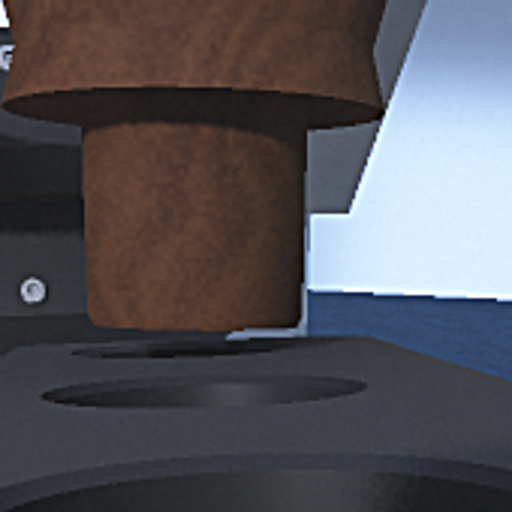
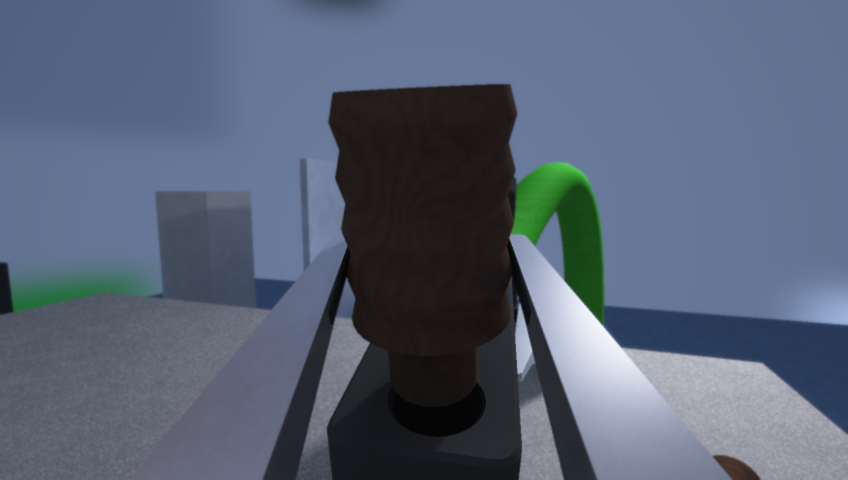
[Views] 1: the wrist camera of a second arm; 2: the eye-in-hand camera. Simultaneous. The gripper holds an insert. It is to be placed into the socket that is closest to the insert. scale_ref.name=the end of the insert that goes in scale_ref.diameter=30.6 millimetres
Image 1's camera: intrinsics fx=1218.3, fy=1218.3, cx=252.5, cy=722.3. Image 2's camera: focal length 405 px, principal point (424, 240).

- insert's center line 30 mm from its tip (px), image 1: (194, 91)
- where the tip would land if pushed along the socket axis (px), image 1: (196, 351)
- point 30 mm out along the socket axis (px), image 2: (437, 320)
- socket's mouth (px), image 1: (182, 349)
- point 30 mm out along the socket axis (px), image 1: (172, 125)
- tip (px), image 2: (434, 376)

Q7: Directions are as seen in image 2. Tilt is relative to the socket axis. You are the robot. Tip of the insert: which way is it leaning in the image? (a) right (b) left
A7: a

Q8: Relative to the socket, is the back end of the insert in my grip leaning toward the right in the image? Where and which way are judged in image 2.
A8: No
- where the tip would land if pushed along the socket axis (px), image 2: (434, 385)

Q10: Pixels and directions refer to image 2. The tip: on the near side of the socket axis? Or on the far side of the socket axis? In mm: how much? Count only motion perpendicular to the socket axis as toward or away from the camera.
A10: far side, 6.2 mm

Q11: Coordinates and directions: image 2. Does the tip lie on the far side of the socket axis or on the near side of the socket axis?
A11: far side
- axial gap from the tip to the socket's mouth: 3.5 mm
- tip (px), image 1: (195, 325)
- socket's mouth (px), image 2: (436, 397)

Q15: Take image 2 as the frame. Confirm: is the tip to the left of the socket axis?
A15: yes

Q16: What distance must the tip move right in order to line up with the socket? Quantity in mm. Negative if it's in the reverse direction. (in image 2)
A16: 0.9
